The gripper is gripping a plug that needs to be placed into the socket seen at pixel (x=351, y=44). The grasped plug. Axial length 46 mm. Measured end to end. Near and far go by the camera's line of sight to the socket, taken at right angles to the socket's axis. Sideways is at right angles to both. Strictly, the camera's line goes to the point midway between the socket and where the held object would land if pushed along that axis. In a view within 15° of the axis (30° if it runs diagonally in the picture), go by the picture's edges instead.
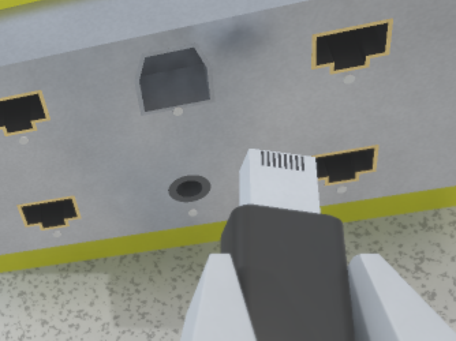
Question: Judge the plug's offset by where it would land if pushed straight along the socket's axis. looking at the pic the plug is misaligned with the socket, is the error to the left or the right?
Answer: to the left
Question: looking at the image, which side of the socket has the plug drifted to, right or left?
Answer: left
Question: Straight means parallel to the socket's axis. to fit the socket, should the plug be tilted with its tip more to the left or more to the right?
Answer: left
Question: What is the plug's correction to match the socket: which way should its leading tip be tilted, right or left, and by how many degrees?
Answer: Left, 8 degrees
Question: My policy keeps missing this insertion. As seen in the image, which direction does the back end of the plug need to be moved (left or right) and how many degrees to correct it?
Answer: Right, 8 degrees
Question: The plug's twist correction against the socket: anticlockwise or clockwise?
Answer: The twist correction is anticlockwise.
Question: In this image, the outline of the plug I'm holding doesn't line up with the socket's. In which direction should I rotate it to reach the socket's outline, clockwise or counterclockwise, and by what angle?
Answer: Counterclockwise, 18°.
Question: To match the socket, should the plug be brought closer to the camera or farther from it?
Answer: Closer
